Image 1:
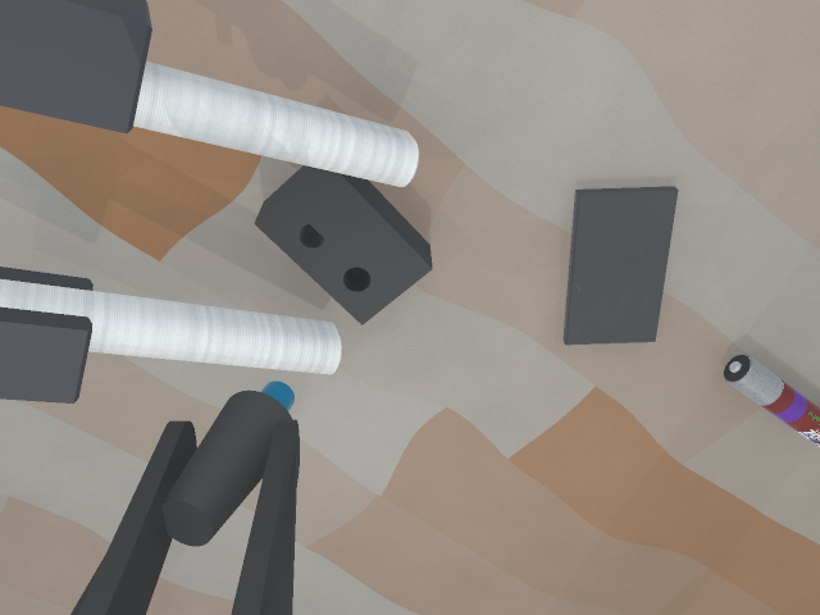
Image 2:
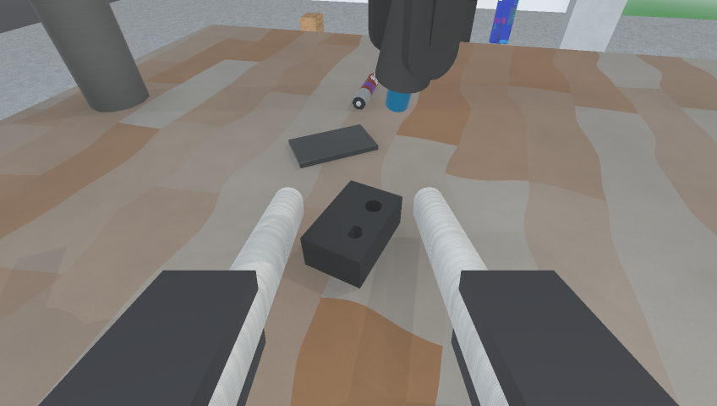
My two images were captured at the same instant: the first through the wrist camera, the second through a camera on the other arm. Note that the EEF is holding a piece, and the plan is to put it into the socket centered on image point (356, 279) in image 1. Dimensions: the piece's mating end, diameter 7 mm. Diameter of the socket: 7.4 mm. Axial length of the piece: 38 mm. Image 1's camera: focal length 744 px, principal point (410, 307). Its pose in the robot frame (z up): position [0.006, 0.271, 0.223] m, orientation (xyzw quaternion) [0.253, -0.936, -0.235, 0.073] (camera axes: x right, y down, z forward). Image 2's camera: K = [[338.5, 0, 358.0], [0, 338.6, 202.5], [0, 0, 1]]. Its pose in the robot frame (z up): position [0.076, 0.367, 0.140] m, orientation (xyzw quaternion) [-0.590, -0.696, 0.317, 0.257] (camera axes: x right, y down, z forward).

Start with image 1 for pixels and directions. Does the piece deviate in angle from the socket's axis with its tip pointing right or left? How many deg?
Right, 16 degrees
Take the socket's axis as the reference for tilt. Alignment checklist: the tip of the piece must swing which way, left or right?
left
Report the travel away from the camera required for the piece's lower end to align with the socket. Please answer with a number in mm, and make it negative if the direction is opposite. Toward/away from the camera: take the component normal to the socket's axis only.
-3.6
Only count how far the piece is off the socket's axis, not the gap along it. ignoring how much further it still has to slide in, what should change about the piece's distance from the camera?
make it closer
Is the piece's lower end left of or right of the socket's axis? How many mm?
Left, 13.4 mm
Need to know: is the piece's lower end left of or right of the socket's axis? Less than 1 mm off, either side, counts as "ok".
Left
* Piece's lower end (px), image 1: (279, 394)
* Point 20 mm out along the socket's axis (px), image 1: (353, 315)
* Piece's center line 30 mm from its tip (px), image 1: (210, 489)
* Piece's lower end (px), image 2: (396, 104)
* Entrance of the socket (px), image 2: (373, 206)
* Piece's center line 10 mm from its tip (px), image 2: (402, 75)
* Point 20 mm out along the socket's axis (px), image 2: (374, 167)
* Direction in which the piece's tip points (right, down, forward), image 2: [-0.07, 0.55, 0.84]
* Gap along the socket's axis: 52.0 mm
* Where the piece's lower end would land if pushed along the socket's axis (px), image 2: (388, 227)
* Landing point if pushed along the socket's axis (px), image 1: (305, 282)
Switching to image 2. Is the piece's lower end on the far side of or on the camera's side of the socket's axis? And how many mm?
Camera's side, 12.1 mm
